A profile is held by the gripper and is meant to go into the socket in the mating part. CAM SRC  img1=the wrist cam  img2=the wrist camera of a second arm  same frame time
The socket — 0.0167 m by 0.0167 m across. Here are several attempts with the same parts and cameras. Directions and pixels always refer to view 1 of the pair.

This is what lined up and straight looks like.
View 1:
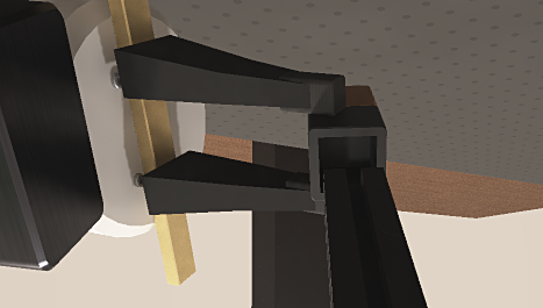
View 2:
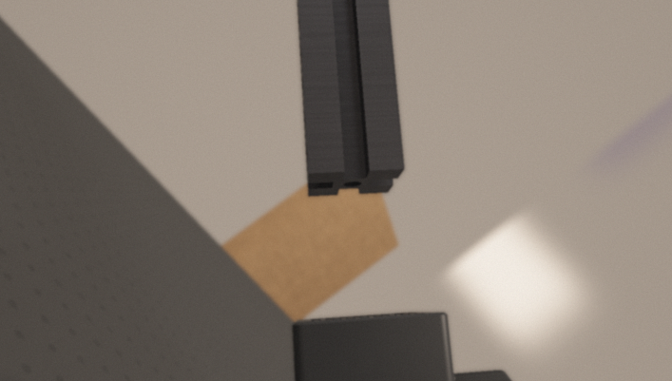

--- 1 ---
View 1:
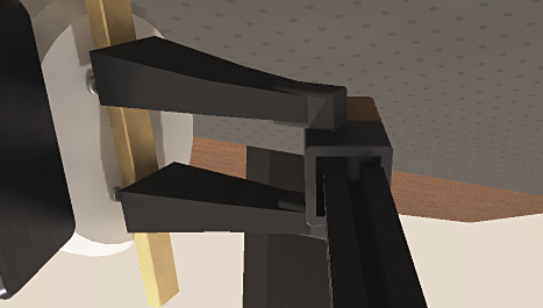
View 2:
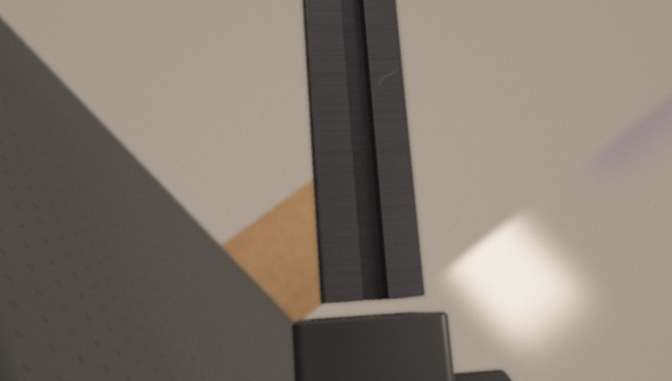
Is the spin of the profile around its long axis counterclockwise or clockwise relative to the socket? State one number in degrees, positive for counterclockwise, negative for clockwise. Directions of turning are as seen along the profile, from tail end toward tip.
1
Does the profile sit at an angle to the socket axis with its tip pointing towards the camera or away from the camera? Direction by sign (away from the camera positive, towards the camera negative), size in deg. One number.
0
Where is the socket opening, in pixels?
[348, 187]
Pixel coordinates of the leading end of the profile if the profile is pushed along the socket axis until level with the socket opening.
[352, 192]
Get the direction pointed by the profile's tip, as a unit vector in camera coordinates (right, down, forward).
[-0.07, -0.53, 0.85]

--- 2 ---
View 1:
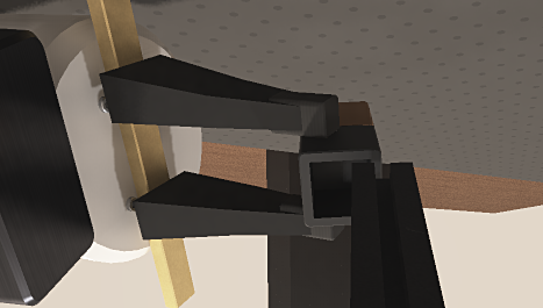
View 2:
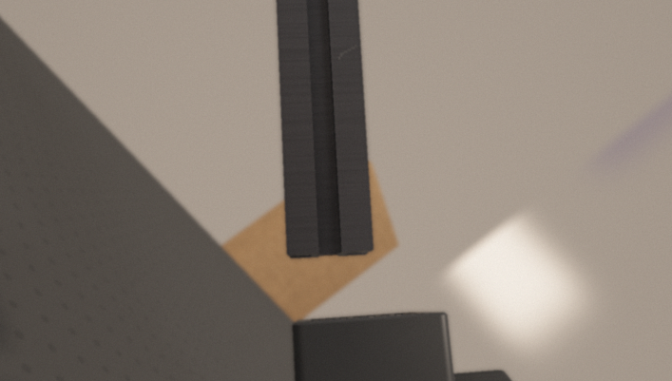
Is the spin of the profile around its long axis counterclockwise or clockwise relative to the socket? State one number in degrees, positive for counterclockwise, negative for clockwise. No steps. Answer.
-2
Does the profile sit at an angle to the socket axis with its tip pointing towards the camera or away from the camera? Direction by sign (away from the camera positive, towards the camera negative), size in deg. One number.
0
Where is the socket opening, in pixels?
[341, 189]
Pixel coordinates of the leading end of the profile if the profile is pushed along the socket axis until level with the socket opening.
[377, 173]
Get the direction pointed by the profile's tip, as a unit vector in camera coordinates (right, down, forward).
[0.01, -0.54, 0.84]

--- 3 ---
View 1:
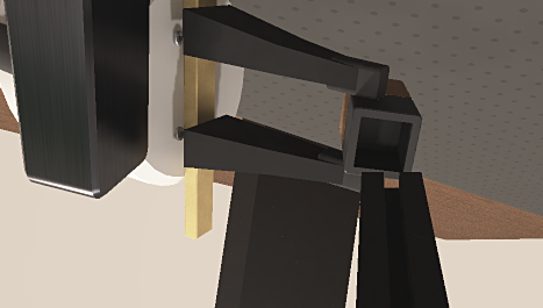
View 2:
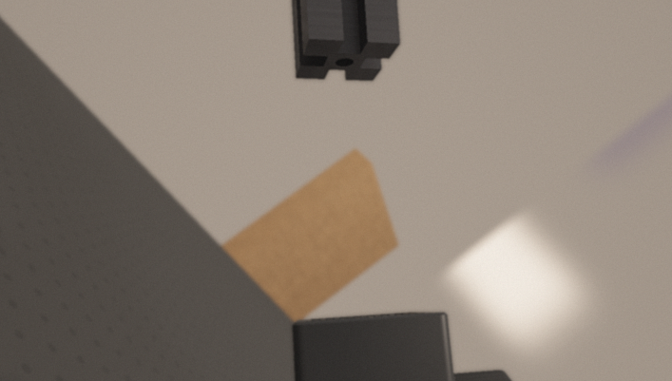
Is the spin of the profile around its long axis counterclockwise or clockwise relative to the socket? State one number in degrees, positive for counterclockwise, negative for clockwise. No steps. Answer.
9
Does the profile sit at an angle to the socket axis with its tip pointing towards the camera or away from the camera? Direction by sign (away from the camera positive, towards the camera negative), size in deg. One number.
2
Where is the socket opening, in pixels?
[382, 145]
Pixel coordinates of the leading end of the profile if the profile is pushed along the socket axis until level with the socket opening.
[376, 144]
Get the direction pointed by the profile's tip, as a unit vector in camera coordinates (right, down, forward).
[0.03, -0.52, 0.85]
